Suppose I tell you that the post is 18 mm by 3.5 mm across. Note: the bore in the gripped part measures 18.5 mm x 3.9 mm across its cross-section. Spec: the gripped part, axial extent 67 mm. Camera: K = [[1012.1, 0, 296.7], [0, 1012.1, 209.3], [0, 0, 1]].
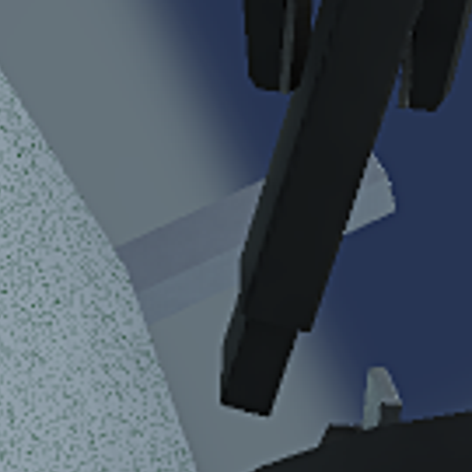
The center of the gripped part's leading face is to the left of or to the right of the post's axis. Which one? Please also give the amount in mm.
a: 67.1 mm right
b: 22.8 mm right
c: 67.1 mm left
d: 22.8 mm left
d
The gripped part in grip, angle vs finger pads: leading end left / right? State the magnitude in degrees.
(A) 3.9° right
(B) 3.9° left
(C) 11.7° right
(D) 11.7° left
D
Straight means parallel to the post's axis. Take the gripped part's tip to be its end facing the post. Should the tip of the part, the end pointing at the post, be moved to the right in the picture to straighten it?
Yes
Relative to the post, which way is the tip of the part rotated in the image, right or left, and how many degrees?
Left, 12.0 degrees
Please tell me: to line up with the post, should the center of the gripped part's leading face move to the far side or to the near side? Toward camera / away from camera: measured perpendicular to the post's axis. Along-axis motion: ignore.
Far side
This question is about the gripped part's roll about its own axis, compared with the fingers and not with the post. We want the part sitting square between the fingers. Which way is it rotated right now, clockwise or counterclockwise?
Right now it's rotated counterclockwise, by 18.4°.
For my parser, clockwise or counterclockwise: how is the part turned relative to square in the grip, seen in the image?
counterclockwise
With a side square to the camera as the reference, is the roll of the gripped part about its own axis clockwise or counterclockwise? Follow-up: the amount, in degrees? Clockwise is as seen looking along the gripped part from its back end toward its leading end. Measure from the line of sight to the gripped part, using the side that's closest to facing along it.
7.8° counterclockwise
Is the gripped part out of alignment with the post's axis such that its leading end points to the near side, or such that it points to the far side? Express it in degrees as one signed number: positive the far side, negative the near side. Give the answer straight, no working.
5.7
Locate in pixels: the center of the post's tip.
(385,381)
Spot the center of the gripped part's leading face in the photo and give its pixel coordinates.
(244,380)
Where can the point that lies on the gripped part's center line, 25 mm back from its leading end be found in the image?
(292,233)
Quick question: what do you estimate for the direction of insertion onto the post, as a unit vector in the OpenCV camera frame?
[-0.10, 0.99, 0.13]
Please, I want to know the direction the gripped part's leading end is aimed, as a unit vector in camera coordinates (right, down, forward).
[-0.30, 0.92, 0.23]
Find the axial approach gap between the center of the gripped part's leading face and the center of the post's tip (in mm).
2.1
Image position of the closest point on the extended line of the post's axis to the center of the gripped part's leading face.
(386,369)
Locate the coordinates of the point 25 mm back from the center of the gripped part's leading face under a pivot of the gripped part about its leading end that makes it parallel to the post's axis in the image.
(259,222)
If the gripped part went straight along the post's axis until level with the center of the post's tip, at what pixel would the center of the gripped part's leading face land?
(243,392)
